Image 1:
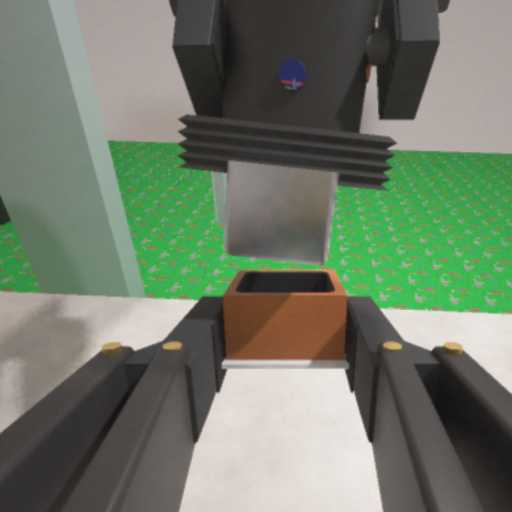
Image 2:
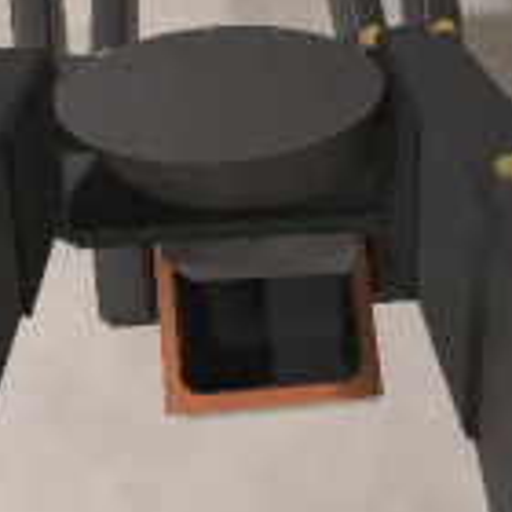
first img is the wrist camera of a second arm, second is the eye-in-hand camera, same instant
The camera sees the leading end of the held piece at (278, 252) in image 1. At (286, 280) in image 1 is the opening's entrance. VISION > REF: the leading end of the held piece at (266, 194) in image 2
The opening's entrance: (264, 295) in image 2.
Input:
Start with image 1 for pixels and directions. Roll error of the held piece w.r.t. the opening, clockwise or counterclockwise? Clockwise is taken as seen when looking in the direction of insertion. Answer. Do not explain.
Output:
Clockwise
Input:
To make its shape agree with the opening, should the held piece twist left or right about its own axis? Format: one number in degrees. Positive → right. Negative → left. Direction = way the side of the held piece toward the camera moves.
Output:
2.9
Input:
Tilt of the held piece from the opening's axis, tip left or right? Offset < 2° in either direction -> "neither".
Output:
Left
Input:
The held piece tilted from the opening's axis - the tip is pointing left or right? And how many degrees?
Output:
Left, 6.0°
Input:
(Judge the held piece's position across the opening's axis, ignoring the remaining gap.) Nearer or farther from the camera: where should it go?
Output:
farther
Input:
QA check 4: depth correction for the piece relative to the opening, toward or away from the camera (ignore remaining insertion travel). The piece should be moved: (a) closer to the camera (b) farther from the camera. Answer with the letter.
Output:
b
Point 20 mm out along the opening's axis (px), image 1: (285, 225)
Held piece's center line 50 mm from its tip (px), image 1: (295, 71)
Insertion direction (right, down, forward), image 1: [0.00, 0.95, 0.32]
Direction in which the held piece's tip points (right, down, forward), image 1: [-0.11, 0.94, 0.33]
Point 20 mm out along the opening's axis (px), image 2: (265, 284)
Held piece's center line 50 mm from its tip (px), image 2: (234, 128)
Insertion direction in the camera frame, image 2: [0.01, 0.29, 0.96]
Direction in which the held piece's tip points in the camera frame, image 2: [0.12, 0.29, 0.95]
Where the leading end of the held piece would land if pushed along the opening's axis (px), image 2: (265, 207)
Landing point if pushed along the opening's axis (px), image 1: (279, 292)
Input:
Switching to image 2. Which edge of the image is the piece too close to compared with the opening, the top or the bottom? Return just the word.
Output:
top
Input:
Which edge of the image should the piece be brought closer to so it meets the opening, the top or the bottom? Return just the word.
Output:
bottom
